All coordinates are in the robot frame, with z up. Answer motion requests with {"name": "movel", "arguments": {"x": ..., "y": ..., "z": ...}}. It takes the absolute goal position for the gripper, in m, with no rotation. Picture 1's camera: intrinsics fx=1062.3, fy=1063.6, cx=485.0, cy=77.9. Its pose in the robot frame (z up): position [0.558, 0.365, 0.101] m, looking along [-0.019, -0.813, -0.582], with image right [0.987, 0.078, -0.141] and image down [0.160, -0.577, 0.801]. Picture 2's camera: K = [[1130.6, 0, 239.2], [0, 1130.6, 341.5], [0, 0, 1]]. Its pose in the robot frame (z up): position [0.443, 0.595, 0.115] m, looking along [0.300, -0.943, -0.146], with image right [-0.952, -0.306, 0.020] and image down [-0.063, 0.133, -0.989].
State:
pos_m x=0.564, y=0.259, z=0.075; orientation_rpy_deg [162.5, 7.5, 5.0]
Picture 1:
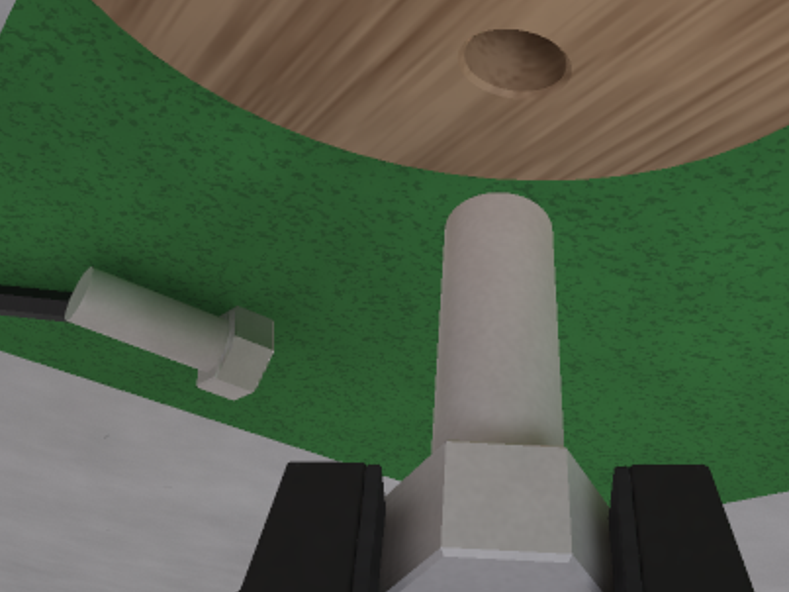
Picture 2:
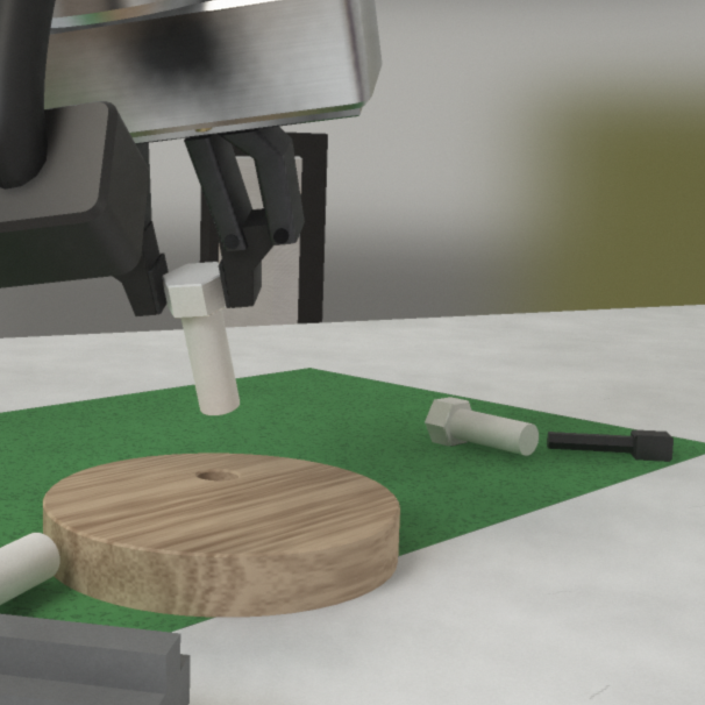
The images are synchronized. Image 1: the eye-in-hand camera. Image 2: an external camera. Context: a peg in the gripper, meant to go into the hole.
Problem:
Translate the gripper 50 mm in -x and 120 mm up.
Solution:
{"name": "movel", "arguments": {"x": 0.514, "y": 0.259, "z": 0.195}}
